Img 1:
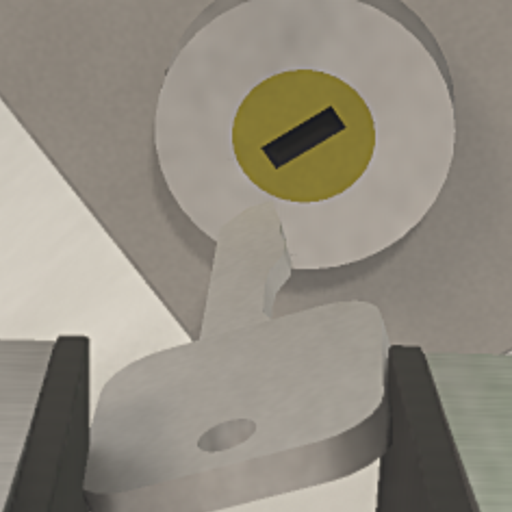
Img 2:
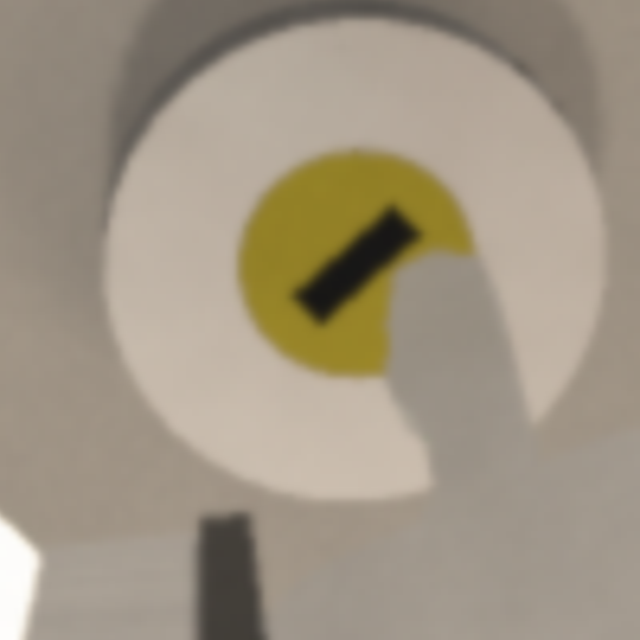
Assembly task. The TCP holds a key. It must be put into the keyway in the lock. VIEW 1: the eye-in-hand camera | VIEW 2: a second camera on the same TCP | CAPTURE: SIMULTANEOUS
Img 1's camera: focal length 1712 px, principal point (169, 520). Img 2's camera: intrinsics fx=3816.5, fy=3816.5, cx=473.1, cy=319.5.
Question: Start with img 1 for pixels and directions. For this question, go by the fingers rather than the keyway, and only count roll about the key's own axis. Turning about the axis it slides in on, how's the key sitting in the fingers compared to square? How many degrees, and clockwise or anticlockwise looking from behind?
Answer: 20 degrees anticlockwise
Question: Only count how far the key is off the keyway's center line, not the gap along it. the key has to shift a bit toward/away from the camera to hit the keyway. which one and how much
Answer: toward, 2.5 mm
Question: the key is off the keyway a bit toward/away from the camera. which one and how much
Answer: away, 2.5 mm
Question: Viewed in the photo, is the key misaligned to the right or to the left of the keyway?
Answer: Left
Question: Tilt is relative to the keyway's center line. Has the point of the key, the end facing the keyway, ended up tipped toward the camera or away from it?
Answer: Away from it
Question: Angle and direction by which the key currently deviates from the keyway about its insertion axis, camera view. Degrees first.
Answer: 16° clockwise
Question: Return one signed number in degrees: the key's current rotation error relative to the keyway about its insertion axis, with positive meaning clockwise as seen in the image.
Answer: 16
